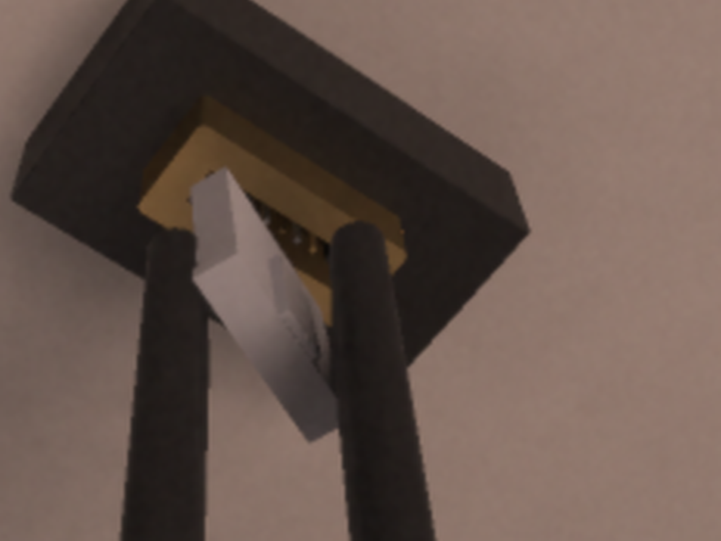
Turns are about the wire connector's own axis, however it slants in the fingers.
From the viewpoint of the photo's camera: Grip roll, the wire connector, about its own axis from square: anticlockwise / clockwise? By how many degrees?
Anticlockwise, 29°

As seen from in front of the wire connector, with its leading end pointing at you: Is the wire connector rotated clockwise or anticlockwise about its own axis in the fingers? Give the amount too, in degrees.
Clockwise, 29°

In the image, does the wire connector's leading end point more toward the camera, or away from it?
Away

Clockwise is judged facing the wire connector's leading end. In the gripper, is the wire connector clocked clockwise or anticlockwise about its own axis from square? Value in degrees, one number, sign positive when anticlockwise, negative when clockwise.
-29
